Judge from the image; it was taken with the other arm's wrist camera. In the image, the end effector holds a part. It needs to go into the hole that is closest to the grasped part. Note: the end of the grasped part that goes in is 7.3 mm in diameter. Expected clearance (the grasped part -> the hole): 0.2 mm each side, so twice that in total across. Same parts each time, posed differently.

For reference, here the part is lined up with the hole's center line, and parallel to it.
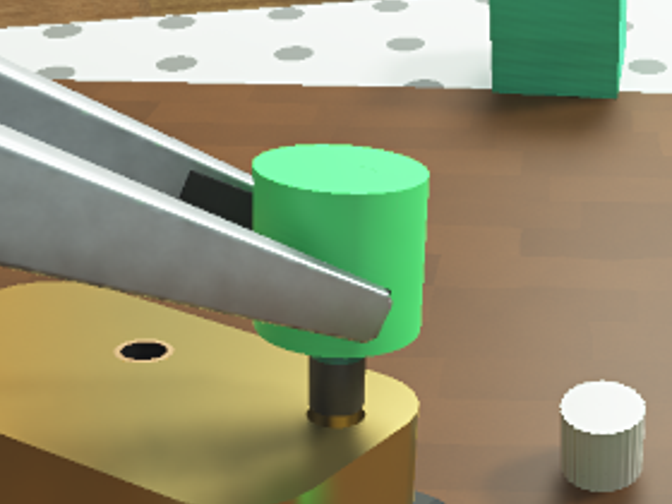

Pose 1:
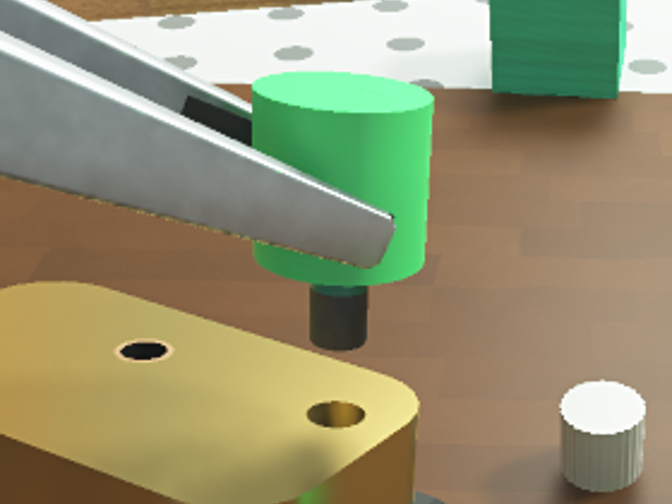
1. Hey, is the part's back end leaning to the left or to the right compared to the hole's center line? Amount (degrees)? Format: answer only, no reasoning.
0 deg

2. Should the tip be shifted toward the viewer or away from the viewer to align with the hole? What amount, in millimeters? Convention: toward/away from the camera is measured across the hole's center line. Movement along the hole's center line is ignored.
0.0 mm

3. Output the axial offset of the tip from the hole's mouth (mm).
10.8

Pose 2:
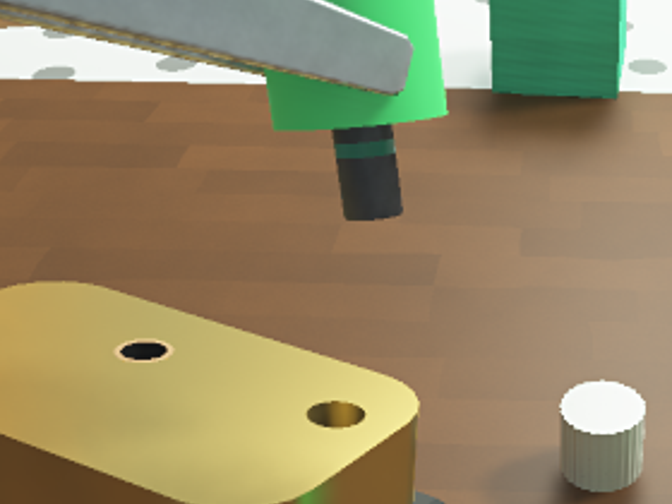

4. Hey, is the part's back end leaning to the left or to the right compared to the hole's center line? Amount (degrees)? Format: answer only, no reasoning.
9 deg left

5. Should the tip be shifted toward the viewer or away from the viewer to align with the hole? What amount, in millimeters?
0.1 mm toward

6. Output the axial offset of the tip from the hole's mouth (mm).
27.8

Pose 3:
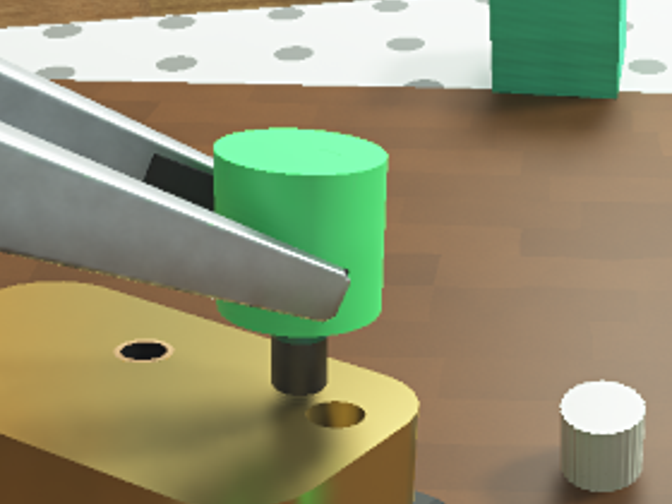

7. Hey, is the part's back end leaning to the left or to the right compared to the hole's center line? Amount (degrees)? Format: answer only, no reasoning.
0 deg

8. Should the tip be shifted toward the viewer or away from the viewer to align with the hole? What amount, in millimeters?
4.9 mm toward

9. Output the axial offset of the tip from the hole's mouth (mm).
1.9

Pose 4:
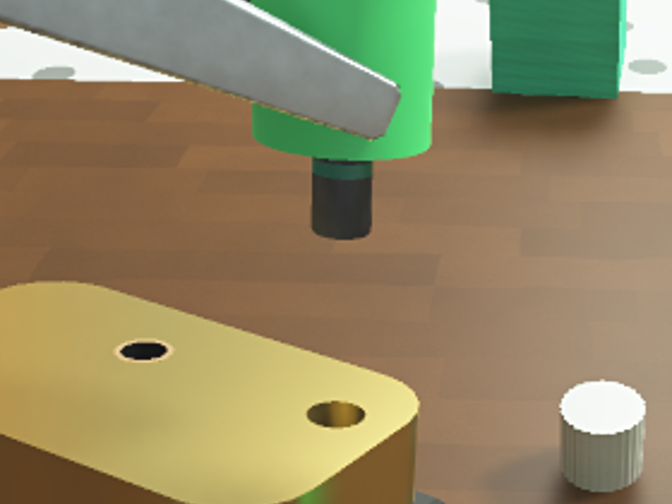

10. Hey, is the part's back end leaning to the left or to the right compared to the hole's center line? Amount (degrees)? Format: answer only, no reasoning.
1 deg left

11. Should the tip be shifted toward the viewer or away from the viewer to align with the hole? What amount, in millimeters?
0.0 mm

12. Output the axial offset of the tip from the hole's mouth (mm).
25.6

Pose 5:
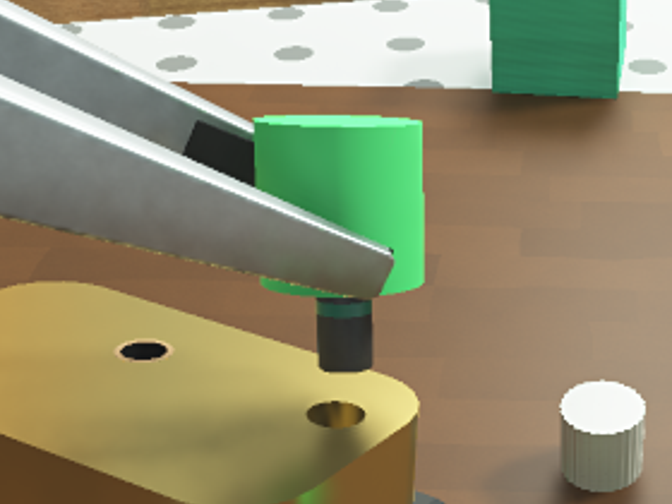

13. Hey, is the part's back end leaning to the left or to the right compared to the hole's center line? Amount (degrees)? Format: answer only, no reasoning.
3 deg left

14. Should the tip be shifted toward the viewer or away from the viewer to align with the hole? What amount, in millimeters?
3.1 mm toward

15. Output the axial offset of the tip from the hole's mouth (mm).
5.6
